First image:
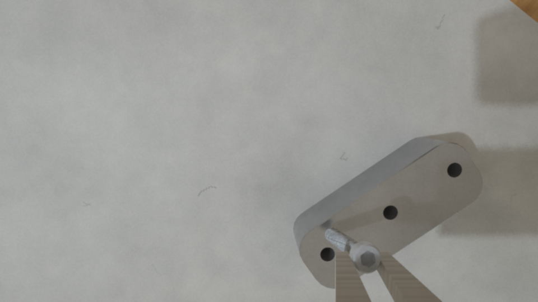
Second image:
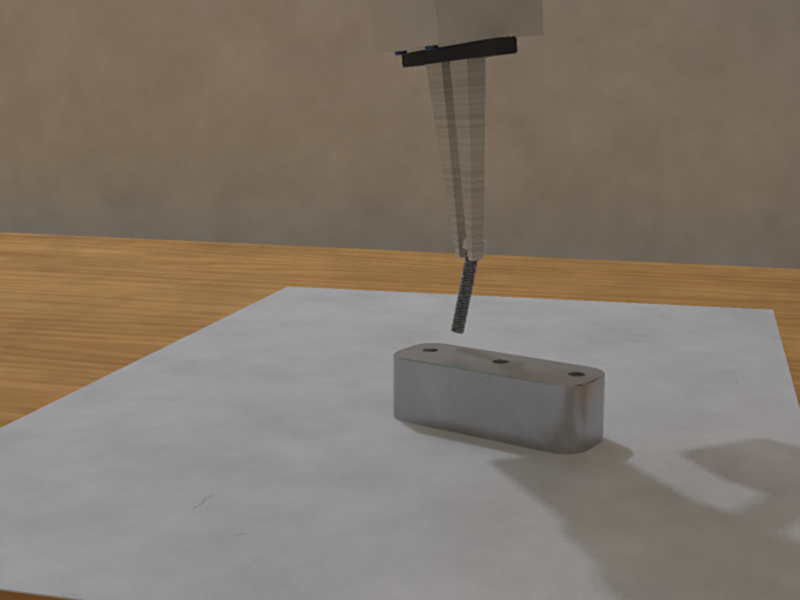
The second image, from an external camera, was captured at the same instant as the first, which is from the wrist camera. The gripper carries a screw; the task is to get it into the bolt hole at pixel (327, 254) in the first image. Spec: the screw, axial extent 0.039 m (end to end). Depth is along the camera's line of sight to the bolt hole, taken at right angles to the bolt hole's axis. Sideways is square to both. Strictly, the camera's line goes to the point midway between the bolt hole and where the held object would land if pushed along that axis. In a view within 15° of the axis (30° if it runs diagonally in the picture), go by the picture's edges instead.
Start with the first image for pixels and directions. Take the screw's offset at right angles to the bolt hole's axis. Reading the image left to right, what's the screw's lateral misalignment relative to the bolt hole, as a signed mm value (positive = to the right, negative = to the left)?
+6 mm
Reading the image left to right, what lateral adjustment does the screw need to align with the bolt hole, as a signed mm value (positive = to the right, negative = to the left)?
-6 mm
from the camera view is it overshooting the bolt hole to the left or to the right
to the right
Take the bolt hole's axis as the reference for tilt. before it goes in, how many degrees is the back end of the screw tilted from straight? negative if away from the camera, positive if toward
+7°
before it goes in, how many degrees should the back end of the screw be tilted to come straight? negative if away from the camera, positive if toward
-7°
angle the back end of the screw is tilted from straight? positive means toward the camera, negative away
+7°
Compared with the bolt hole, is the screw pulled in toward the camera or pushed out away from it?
Pulled in
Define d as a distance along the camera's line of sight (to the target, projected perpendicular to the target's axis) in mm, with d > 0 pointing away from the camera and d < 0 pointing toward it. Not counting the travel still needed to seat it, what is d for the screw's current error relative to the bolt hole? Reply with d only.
-10
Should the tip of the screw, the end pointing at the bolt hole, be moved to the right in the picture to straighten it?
Yes
